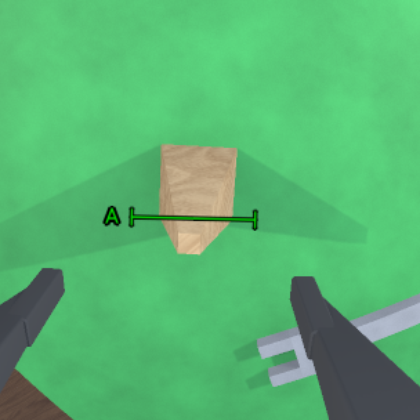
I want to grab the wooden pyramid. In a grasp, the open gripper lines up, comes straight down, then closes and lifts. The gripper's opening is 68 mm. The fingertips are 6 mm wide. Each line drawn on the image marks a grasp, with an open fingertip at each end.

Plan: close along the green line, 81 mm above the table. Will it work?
Yes
